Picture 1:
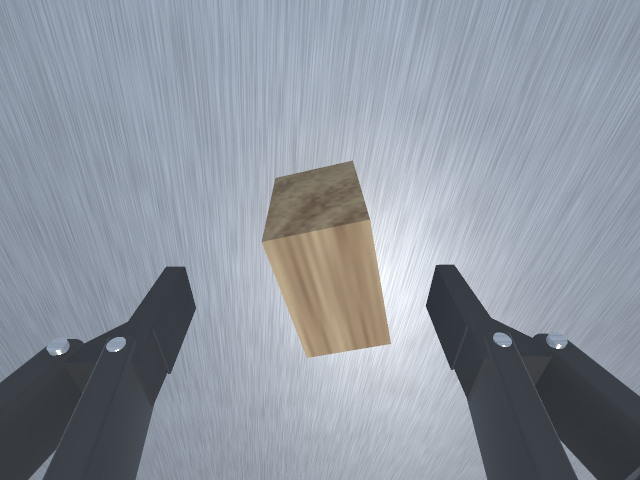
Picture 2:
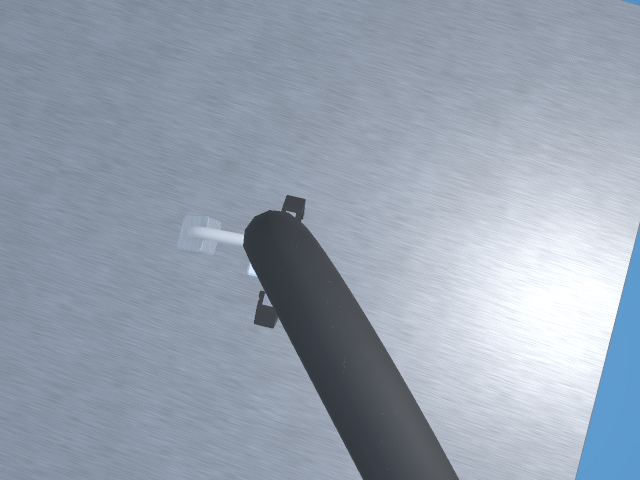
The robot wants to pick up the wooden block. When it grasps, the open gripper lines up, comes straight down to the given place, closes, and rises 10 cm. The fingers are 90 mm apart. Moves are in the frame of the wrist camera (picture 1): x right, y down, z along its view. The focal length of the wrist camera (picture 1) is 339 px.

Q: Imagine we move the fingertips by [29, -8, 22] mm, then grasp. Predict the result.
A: It's held firmly, and lifts cleanly.
